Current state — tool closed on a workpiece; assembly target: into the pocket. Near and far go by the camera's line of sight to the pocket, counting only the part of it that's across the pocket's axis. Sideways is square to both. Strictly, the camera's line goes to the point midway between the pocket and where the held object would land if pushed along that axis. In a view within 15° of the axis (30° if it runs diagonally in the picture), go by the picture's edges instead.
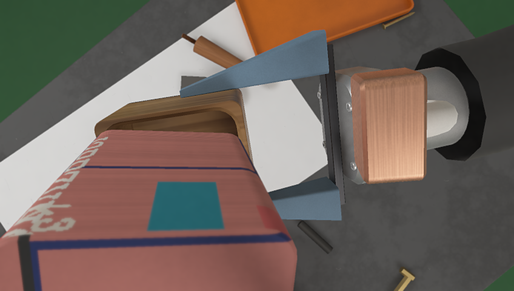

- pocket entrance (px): (181, 179)
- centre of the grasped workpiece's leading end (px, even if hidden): (171, 198)
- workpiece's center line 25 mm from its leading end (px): (167, 229)
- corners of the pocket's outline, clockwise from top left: (102, 129), (233, 108), (253, 224), (135, 242)
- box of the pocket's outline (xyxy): [102, 108, 253, 242]
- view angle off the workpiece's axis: 25.0°
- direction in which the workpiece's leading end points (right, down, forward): [-0.18, -0.28, 0.94]
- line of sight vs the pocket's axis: 25.1°
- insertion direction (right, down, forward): [-0.04, -0.31, 0.95]
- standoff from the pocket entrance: 25.7 mm
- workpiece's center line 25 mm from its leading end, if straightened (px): (157, 231)
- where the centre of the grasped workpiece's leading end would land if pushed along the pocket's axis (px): (181, 174)
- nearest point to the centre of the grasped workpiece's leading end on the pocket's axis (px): (171, 204)
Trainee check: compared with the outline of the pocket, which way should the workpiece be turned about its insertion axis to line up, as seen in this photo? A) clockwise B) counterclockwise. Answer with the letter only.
B
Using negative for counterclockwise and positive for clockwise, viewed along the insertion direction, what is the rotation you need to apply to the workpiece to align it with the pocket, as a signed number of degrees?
-13.2°
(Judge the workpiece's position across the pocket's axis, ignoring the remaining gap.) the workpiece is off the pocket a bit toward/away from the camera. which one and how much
toward, 2.5 mm
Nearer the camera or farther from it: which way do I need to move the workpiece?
Farther from it.
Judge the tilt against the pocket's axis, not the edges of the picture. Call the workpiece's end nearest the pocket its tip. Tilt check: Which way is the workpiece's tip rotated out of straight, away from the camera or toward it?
The tip is rotated 4.3° away from the camera.
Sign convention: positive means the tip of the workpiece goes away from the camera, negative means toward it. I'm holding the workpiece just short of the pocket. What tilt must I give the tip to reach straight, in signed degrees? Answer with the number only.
-4.3
